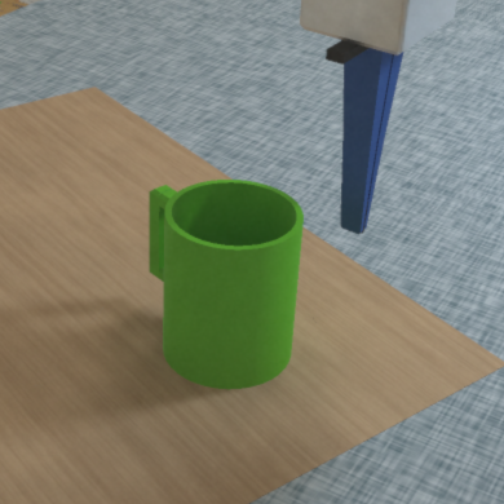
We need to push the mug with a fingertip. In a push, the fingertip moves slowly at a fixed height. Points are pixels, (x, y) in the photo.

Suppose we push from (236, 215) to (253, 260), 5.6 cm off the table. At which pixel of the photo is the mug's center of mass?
(222, 286)

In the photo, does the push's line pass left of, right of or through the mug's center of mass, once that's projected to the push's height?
Right of it

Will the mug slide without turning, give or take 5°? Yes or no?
No
